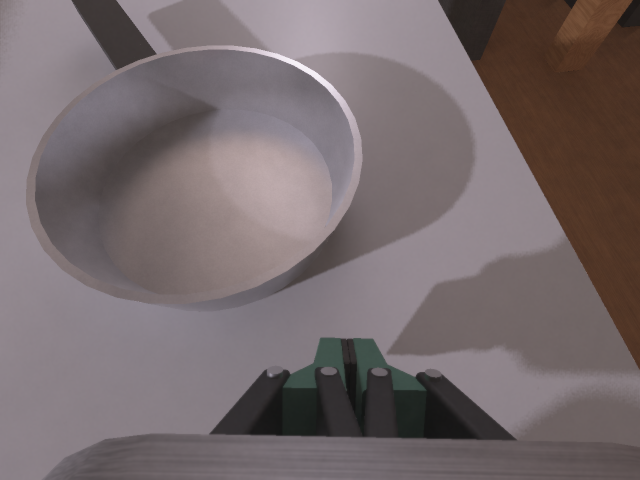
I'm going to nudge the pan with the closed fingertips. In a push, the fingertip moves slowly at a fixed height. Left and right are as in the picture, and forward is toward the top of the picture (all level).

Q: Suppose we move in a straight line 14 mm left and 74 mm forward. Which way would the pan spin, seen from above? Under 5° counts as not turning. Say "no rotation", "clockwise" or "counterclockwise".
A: counterclockwise
